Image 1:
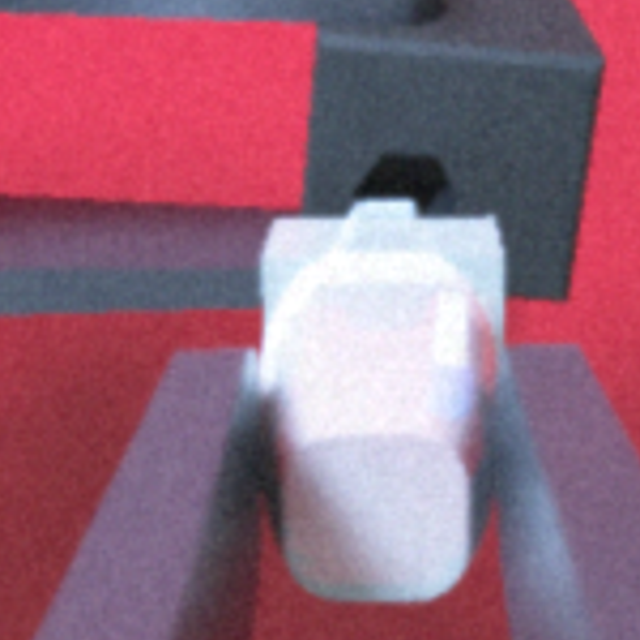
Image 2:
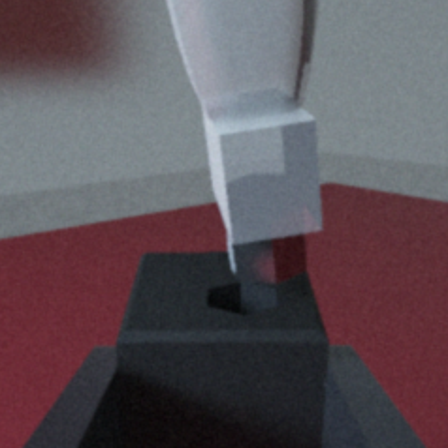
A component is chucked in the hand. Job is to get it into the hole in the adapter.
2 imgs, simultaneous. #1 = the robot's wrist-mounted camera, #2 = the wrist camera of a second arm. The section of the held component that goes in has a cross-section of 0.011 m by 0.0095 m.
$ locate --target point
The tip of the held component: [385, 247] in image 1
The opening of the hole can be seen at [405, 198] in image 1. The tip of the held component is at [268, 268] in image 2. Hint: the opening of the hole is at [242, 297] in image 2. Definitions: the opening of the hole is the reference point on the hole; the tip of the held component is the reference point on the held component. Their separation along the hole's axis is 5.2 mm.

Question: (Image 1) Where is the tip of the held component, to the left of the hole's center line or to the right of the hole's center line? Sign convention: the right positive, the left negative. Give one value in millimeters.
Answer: -2
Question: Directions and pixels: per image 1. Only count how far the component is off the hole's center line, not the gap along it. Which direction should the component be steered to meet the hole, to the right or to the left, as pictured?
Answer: It should be steered to the right.
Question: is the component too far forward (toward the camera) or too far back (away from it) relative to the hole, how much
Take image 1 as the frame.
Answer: too far back, 3 mm
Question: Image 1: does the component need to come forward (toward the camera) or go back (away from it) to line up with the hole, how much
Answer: forward, 3 mm
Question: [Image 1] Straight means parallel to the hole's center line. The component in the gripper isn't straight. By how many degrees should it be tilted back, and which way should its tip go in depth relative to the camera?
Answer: 7°, tip toward the camera
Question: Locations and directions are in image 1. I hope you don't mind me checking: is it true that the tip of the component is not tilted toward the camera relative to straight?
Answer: Yes
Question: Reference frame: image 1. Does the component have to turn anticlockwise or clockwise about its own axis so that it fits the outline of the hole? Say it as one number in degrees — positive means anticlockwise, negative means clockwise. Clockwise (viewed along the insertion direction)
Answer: -6
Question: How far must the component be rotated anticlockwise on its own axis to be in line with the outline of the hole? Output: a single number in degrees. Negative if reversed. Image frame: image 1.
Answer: -6
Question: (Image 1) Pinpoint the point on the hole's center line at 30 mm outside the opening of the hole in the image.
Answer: [416, 325]
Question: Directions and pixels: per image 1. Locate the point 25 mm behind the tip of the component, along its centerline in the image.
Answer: [382, 327]
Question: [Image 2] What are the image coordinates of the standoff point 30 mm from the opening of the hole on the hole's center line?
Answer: [243, 76]
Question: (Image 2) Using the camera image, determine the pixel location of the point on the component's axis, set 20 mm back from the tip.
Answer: [253, 120]
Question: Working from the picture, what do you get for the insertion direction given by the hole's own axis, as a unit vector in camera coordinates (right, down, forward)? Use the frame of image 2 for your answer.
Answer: [0.02, 0.91, 0.41]
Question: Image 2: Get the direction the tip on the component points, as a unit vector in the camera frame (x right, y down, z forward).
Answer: [0.13, 0.89, 0.44]
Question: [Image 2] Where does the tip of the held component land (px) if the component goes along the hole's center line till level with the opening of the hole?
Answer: [267, 302]
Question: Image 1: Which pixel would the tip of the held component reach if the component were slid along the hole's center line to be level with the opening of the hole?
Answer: [384, 227]
